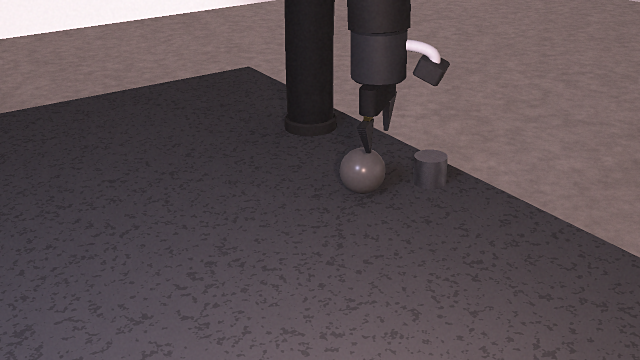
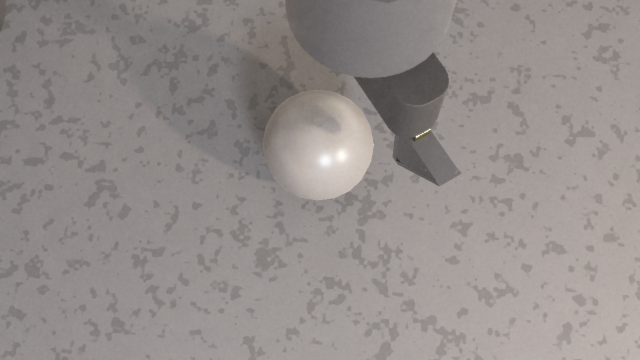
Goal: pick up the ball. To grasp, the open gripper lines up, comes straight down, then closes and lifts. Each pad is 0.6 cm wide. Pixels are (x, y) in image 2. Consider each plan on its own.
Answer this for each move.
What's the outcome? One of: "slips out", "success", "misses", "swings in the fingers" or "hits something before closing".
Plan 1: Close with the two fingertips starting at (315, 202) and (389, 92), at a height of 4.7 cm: slips out
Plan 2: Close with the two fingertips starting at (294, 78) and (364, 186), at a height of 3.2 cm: success
